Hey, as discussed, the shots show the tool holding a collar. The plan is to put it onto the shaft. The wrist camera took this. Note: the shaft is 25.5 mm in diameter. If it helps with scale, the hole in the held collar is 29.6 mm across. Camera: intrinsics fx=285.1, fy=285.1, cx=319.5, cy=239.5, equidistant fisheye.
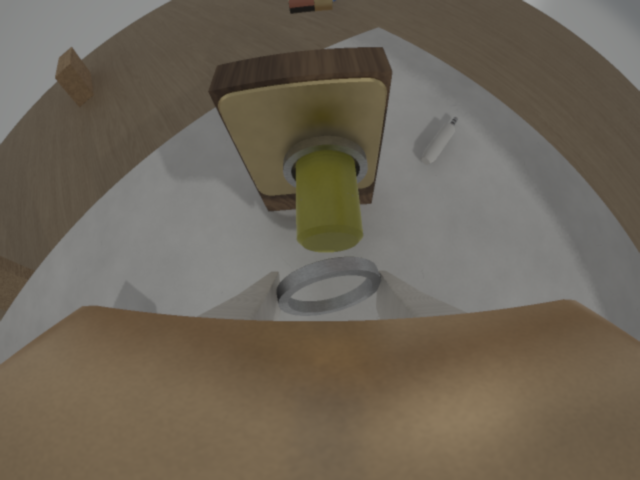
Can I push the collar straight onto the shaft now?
No. Swing the collar's back end 10° left and 12° away from the camera, pivoting on its leading end. Shift the collar 2 mm right and 3 mm away from the camera. Then guide it straight on.
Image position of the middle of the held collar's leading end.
x=327, y=283
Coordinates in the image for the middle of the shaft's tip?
x=330, y=243
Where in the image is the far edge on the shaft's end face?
x=330, y=252
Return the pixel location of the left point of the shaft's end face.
x=302, y=245
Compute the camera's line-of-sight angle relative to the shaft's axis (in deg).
70°
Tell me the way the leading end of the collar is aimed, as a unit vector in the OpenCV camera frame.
[-0.21, -0.81, 0.54]
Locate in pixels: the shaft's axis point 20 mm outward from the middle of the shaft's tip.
x=333, y=295
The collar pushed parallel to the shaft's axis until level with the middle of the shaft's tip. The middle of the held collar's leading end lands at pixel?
x=325, y=240
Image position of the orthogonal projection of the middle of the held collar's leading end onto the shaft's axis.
x=332, y=285
